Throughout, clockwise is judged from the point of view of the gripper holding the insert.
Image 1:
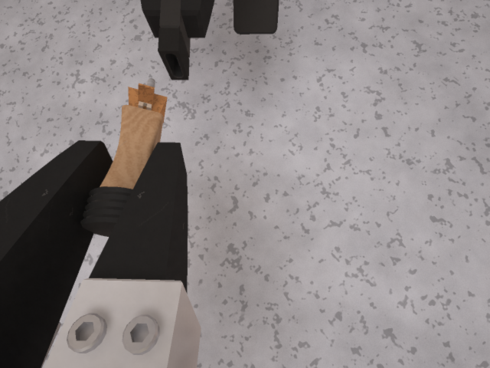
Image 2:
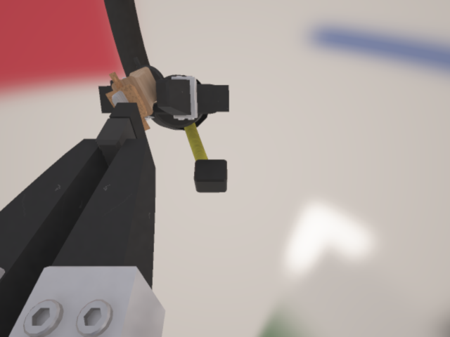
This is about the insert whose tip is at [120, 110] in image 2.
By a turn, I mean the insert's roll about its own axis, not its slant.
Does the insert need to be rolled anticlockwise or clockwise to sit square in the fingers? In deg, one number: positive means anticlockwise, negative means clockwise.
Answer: 20
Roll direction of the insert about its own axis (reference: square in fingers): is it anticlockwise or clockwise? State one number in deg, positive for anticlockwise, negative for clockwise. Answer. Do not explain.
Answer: -20
